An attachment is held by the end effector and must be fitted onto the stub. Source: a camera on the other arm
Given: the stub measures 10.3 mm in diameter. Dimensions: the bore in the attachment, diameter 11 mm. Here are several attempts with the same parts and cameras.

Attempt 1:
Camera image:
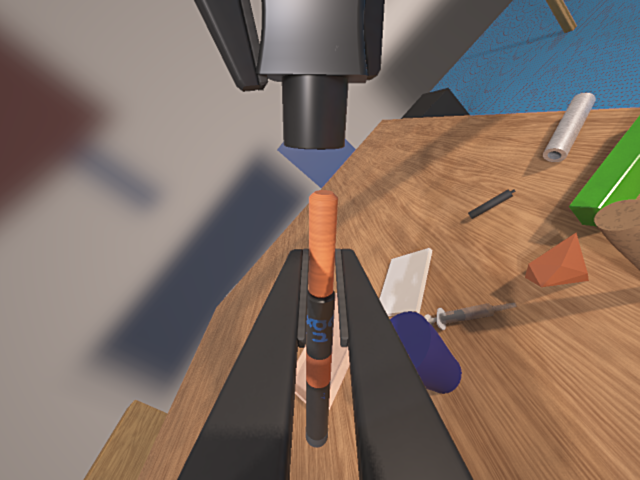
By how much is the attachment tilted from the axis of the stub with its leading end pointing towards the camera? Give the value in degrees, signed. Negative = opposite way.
0

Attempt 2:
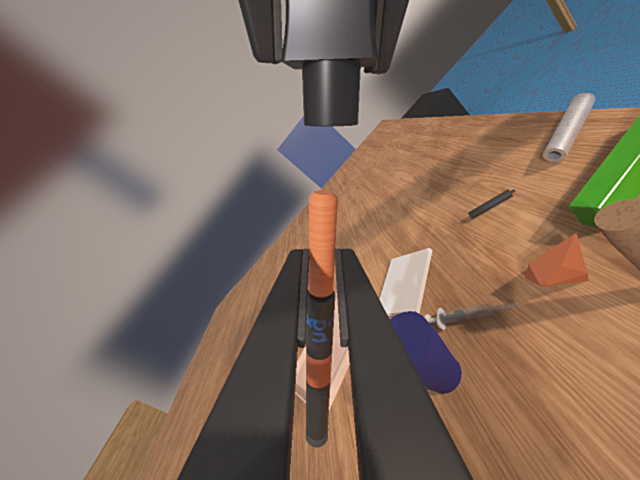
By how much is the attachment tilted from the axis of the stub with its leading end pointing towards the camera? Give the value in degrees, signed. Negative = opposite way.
-1

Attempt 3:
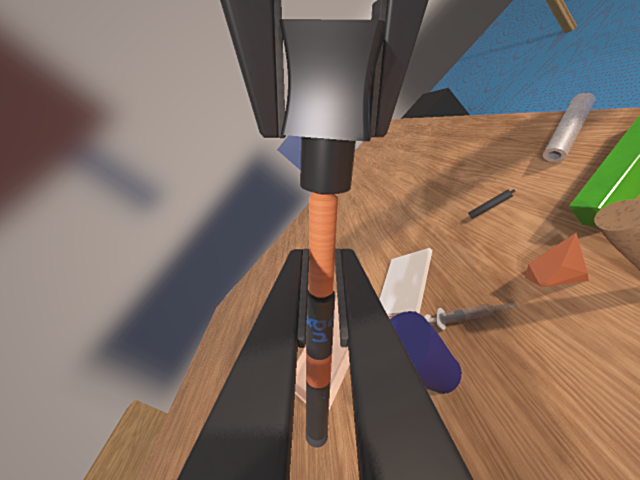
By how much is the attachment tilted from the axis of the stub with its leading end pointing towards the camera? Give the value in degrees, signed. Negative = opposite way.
-2

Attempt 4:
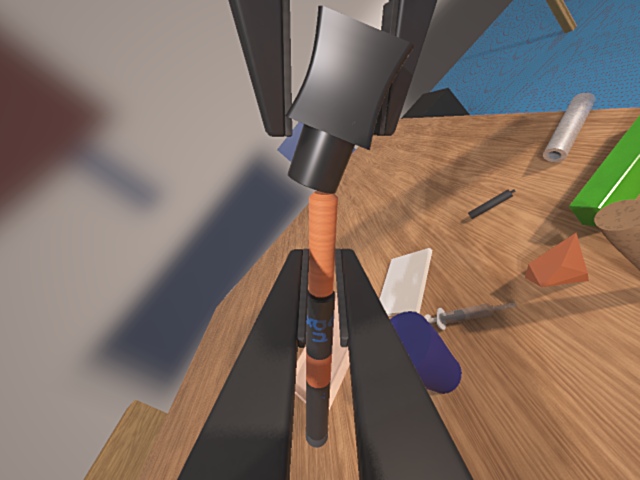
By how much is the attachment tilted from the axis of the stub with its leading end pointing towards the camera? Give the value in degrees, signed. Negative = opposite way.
3

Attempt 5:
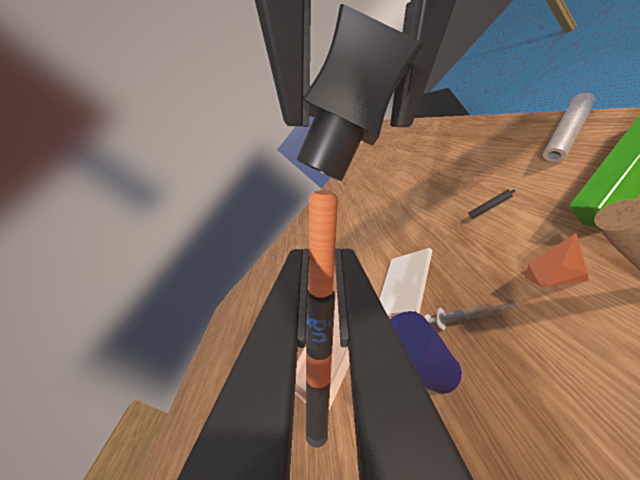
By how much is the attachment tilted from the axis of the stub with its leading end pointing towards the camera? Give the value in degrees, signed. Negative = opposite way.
13

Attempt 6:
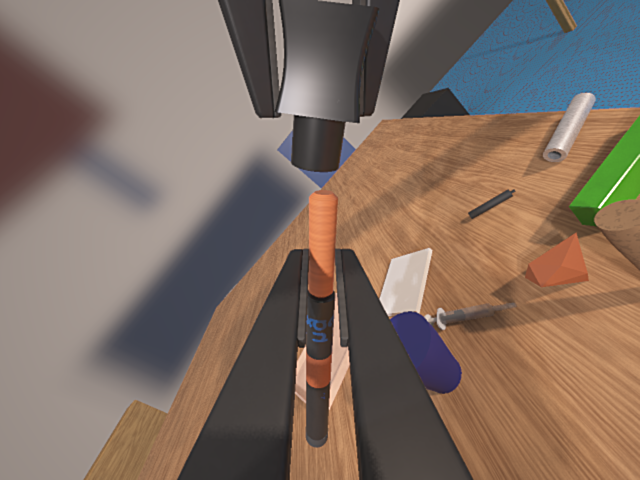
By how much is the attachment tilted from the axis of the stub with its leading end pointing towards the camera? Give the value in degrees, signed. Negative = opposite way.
-5

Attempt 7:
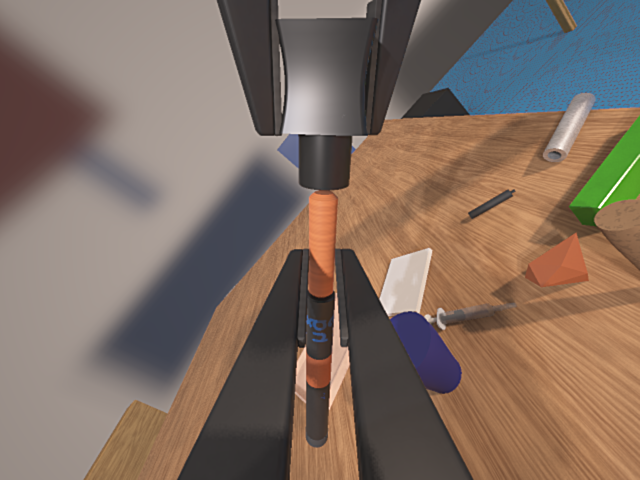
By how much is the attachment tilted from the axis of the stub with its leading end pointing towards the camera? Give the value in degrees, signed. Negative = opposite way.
0

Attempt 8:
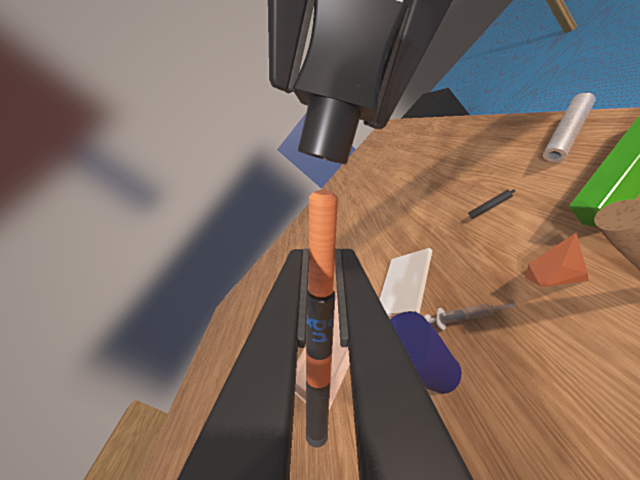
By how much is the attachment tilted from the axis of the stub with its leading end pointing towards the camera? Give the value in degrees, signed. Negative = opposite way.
10
